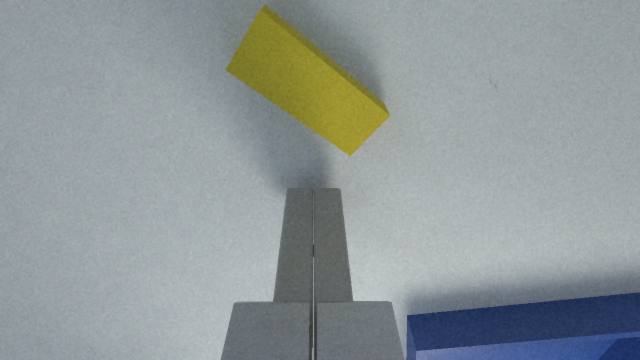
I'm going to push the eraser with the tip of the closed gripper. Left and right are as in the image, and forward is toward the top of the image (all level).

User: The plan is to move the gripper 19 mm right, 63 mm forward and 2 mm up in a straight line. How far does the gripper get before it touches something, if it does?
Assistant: About 22 mm
